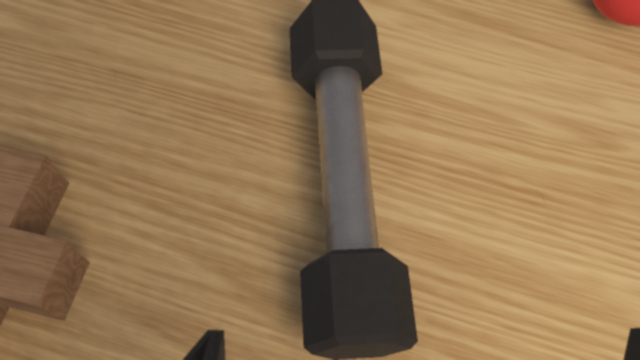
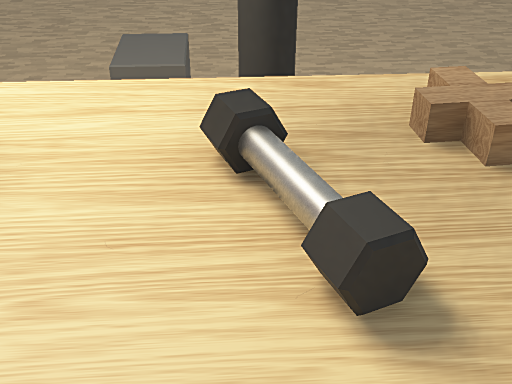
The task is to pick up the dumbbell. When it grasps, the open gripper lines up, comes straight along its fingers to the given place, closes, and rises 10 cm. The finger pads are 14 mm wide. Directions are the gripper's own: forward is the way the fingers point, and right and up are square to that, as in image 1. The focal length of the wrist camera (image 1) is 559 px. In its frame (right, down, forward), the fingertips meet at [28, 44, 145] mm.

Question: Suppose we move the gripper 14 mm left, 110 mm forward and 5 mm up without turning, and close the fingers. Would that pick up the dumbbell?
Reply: No

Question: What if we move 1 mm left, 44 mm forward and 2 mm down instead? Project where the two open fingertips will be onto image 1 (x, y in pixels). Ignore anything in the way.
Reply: [240, 276] and [550, 275]

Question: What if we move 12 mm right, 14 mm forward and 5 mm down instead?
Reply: [274, 336] and [634, 335]

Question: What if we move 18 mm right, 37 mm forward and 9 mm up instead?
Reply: [296, 256] and [620, 255]

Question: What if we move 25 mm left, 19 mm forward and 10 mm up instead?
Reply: [143, 280] and [508, 280]
